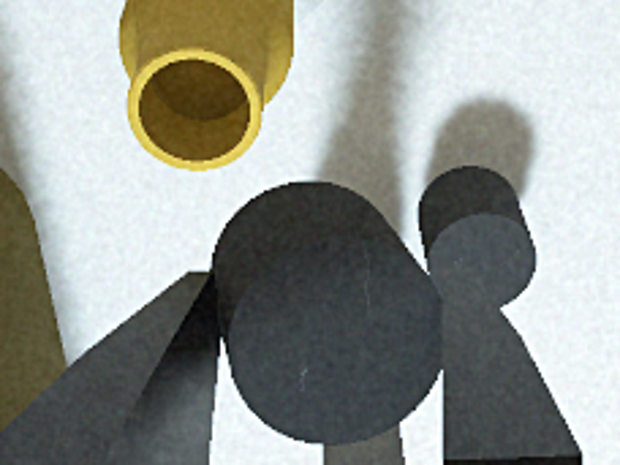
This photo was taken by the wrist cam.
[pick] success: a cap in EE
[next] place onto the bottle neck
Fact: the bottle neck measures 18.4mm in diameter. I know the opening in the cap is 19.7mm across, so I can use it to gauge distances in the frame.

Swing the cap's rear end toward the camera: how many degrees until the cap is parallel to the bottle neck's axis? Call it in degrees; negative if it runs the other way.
-11

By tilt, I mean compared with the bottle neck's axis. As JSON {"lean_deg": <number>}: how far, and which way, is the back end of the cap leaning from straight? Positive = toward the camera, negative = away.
{"lean_deg": 11}

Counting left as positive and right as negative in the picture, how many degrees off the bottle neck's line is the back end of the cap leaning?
-7°

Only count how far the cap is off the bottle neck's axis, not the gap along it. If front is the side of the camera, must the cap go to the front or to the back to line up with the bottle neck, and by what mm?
To the front, 5.6 mm.

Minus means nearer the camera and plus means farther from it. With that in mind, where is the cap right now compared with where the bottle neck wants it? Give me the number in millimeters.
+5.6 mm
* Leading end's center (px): (306, 272)
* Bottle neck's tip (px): (194, 111)
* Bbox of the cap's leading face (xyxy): [210, 180, 398, 361]
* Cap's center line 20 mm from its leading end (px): (334, 330)
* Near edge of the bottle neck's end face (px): (198, 47)
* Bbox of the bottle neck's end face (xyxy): [126, 47, 262, 171]
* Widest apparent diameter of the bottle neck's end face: 137 px
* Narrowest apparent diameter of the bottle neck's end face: 123 px
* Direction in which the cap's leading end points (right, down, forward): [-0.27, -0.28, 0.92]
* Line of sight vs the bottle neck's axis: 22°
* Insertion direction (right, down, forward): [-0.13, -0.45, 0.88]

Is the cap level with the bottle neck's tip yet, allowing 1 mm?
No
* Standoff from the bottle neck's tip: 34.1 mm
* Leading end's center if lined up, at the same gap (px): (175, 220)
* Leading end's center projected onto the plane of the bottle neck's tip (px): (303, 157)
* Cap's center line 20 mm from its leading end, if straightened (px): (308, 363)
